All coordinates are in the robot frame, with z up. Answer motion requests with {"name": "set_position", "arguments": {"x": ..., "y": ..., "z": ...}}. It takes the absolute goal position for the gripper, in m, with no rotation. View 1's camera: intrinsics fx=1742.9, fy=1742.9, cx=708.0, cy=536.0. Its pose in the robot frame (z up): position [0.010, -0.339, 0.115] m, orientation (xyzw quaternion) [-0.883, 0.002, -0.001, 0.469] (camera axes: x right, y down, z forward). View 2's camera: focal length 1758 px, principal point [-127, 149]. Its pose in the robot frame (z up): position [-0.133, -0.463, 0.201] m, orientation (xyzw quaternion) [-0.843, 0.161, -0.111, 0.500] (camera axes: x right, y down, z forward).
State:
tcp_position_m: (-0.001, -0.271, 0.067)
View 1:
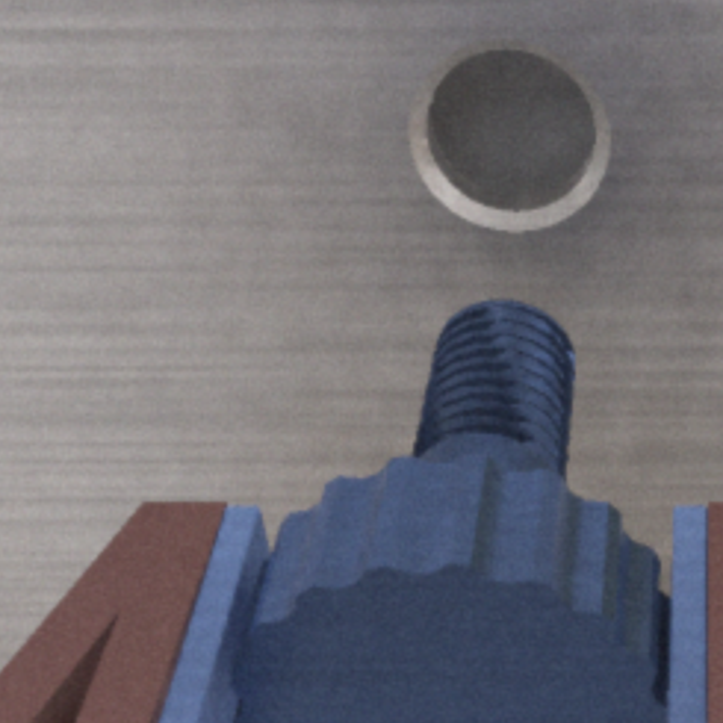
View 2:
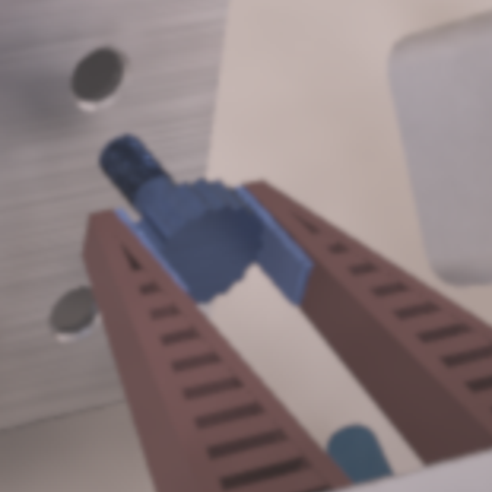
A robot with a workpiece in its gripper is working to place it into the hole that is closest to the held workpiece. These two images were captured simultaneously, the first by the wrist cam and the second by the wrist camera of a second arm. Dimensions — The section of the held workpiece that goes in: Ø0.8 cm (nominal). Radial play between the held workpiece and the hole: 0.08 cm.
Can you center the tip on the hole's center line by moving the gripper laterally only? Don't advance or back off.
{"name": "set_position", "arguments": {"x": -0.001, "y": -0.271, "z": 0.076}}
